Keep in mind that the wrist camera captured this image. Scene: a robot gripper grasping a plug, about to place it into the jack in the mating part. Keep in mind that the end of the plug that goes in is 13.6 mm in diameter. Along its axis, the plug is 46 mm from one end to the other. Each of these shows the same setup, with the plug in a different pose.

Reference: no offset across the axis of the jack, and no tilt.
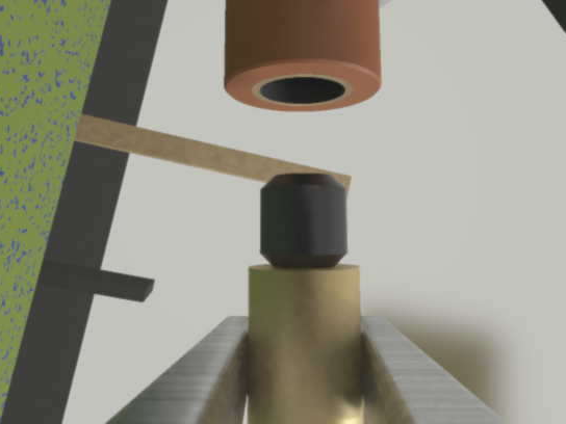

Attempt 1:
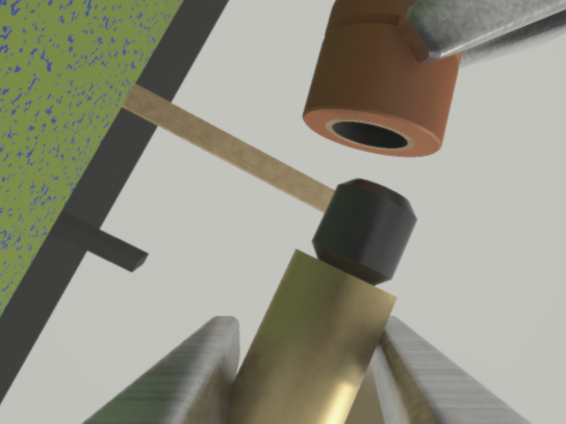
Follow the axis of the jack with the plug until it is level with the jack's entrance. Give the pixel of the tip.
[396, 128]

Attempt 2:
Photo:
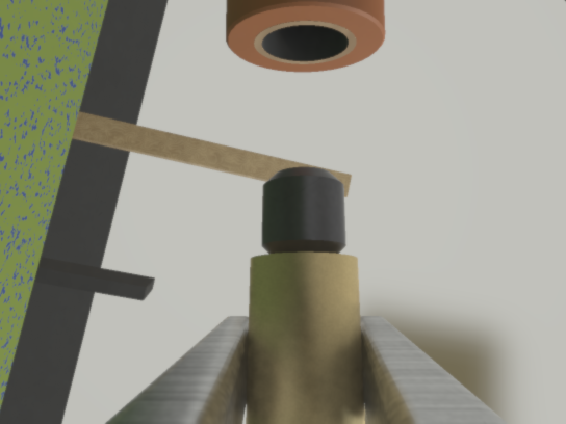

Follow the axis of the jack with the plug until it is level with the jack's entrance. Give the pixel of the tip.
[302, 59]

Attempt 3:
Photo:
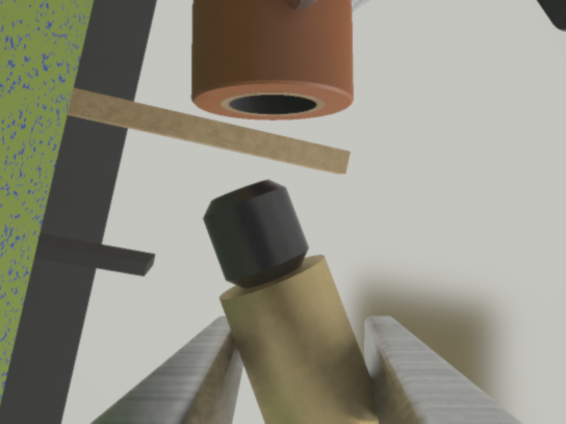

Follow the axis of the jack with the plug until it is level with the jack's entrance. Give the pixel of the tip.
[240, 103]

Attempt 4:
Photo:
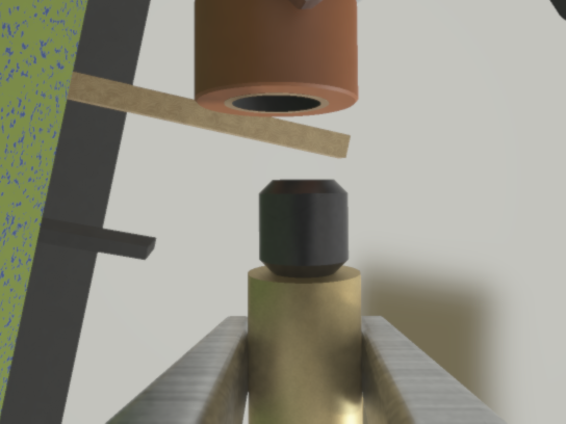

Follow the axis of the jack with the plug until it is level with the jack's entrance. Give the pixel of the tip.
[302, 102]
